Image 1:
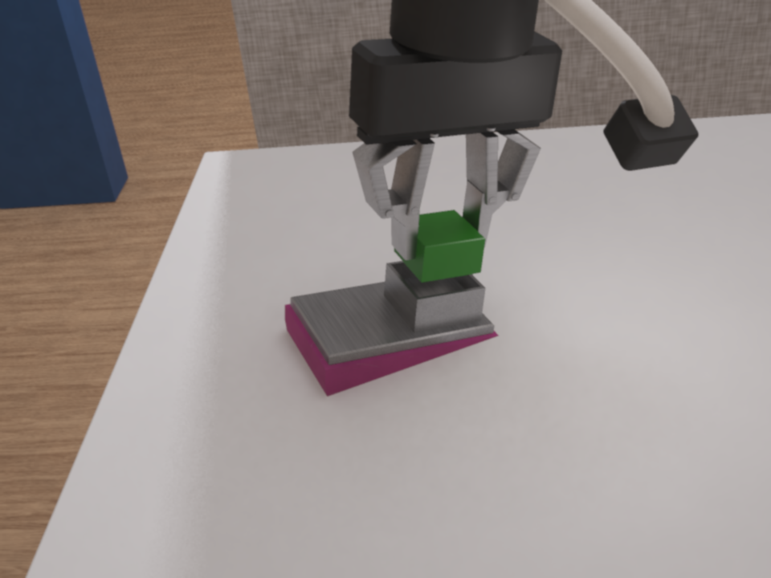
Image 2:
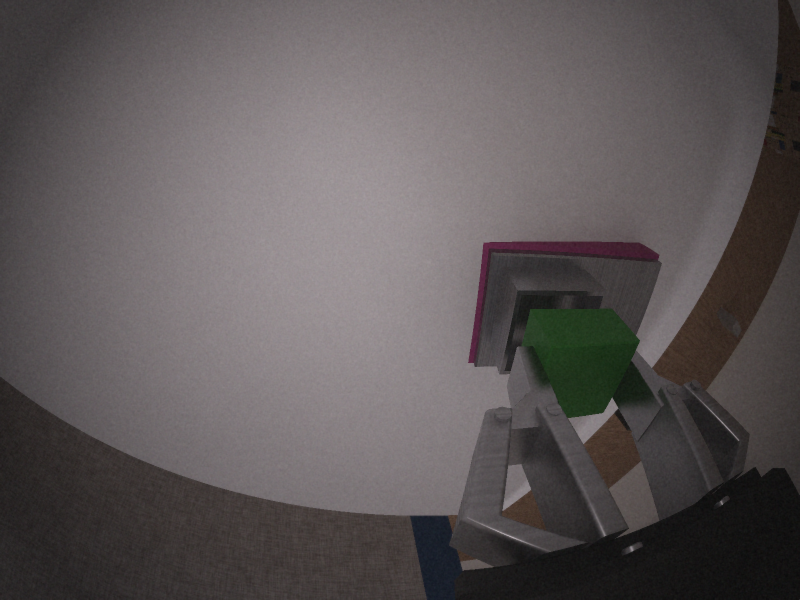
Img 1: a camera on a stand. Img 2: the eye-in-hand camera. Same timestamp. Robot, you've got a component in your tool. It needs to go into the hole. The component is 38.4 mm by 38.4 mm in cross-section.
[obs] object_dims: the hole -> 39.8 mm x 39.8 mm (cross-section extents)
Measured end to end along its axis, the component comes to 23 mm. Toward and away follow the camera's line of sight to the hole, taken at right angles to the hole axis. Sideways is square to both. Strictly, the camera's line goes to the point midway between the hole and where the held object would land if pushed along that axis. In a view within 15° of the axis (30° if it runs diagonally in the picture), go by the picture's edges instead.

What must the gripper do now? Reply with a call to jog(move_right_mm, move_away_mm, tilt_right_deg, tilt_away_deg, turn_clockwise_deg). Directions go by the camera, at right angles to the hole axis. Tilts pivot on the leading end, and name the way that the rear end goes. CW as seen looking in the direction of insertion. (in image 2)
jog(0.1, 0.1, 0, 0, 0)
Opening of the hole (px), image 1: [435, 275]
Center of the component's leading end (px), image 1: [436, 262]
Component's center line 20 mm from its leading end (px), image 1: [439, 232]
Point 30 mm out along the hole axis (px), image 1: [439, 230]
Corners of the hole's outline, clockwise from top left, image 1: [390, 264], [449, 255], [480, 286], [419, 297]
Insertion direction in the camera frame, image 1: [-0.07, 0.86, 0.51]
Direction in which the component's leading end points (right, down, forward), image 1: [-0.07, 0.86, 0.51]
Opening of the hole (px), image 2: [554, 335]
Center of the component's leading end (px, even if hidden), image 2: [561, 347]
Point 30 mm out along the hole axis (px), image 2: [581, 382]
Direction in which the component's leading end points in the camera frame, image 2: [0.03, -0.50, 0.87]
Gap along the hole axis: 8.7 mm
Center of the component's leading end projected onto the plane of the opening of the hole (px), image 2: [554, 335]
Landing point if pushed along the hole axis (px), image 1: [435, 275]
